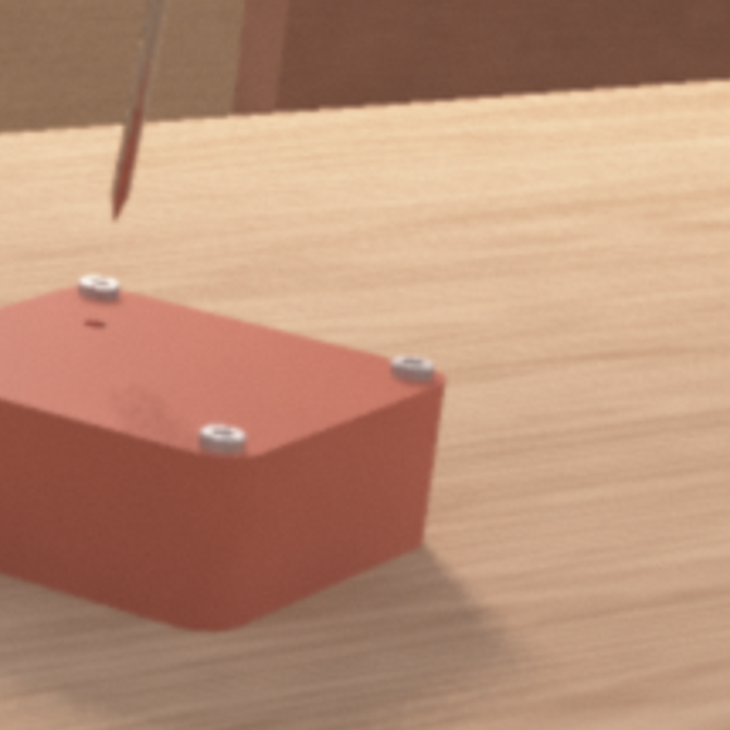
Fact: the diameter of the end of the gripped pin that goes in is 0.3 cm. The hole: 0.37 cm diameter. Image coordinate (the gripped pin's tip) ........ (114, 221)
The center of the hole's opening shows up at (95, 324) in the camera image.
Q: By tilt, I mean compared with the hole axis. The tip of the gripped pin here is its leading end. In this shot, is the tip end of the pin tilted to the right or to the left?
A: It's tilted to the left.

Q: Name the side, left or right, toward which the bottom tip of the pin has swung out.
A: left

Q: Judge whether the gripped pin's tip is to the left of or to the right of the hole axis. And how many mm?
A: 1.2 mm right

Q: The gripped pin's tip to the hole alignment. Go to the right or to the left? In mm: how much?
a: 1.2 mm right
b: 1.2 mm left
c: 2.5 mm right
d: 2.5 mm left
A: b

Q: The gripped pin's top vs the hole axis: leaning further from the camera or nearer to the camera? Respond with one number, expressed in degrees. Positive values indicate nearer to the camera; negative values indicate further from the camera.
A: 9

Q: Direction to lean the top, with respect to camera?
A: Away from the camera.

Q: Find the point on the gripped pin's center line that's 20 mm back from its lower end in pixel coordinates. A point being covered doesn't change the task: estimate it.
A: (139, 97)

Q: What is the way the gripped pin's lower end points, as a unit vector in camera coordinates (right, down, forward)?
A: [-0.13, 0.85, 0.51]

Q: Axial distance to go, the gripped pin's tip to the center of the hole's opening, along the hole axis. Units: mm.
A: 16.4 mm

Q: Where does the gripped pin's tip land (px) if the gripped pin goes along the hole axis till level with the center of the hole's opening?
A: (102, 327)

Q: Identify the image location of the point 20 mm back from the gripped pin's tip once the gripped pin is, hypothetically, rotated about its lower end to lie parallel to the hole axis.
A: (129, 90)

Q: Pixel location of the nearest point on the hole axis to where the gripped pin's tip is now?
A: (106, 218)
